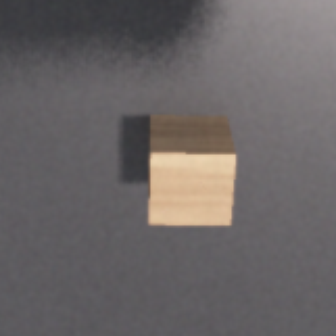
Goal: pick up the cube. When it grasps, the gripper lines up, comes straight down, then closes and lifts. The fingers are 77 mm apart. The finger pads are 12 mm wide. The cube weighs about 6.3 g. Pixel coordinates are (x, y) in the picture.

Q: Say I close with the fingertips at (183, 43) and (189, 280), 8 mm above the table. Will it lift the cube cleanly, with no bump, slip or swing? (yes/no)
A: yes
